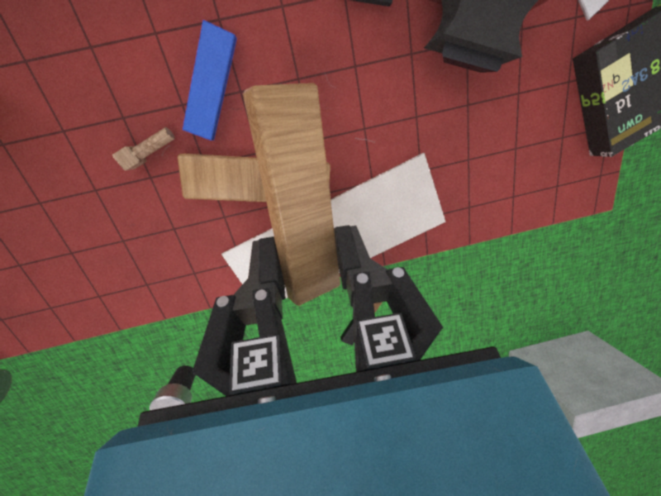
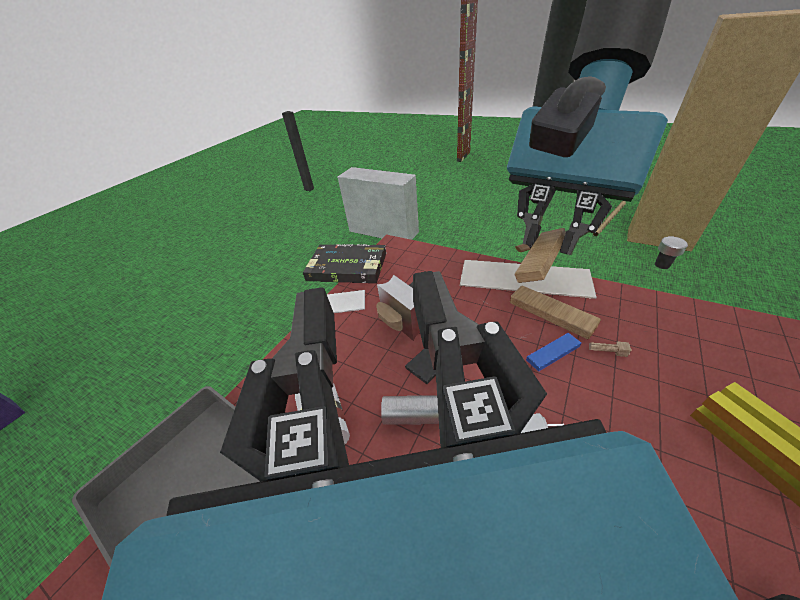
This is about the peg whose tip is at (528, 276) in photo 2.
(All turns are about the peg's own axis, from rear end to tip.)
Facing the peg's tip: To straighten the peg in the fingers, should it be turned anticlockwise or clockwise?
clockwise

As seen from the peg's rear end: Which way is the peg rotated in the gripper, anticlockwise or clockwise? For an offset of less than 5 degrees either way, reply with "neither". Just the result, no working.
clockwise

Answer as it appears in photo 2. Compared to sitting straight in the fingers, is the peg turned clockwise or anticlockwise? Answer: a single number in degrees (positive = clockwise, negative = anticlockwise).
-28
